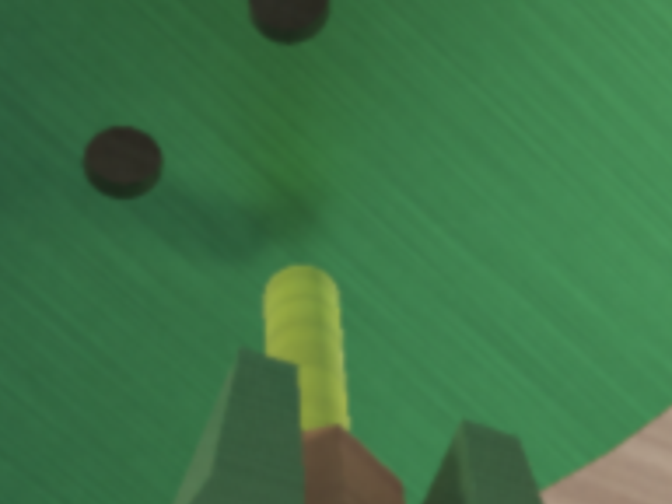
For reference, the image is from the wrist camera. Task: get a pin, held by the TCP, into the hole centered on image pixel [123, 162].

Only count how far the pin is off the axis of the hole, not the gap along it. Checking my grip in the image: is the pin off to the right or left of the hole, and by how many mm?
Right, 16 mm

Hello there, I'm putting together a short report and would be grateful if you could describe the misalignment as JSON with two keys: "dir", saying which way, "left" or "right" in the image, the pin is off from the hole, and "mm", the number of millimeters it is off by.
{"dir": "right", "mm": 16}

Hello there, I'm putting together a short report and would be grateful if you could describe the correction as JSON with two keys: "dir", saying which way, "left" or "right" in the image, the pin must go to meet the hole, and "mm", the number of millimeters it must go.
{"dir": "left", "mm": 16}

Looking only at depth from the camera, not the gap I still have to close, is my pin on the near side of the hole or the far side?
It's on the far side.

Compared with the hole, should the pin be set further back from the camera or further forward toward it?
Further forward

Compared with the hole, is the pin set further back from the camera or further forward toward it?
Further back
